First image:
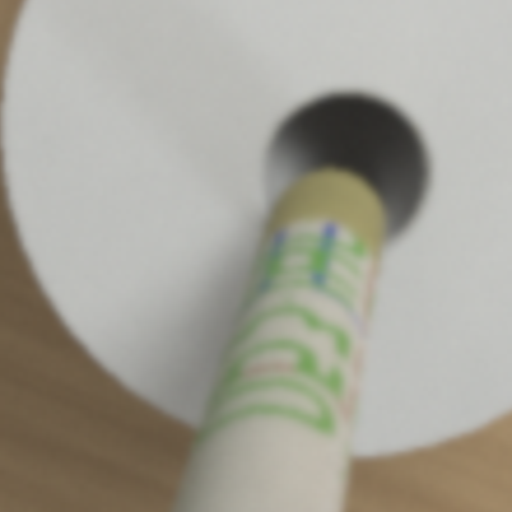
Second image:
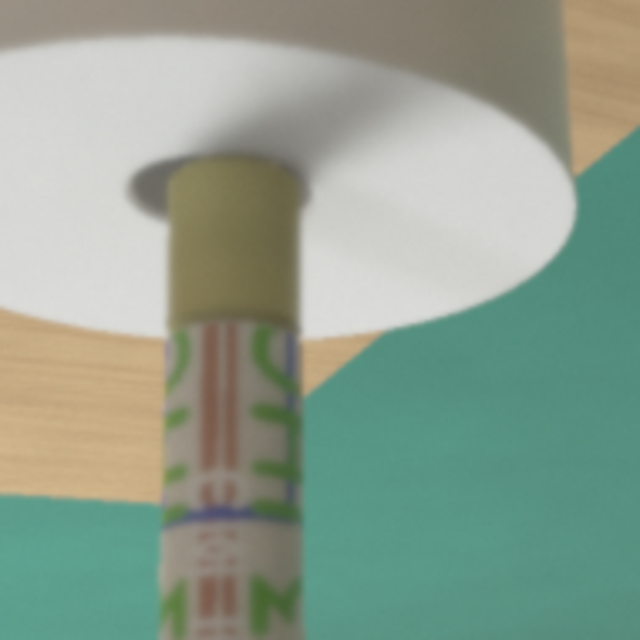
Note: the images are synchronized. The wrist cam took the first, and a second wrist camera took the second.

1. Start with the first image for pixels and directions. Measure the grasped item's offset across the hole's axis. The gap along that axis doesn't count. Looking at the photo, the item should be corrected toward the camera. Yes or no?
Yes
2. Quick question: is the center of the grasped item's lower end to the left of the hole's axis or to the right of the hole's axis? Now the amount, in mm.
Left, 0.4 mm
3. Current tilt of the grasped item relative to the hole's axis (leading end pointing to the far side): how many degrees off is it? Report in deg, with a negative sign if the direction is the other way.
-0.2
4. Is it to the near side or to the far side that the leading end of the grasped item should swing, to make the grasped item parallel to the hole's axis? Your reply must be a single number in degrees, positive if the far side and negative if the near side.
0.2
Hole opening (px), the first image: [344, 176]
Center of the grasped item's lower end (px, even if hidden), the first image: [327, 225]
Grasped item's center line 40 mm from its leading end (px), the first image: [272, 452]
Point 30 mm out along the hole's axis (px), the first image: [310, 320]
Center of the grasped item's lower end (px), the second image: [235, 175]
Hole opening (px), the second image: [223, 196]
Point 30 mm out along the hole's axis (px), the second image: [220, 603]
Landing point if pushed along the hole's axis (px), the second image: [236, 173]
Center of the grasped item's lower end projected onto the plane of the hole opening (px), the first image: [327, 224]
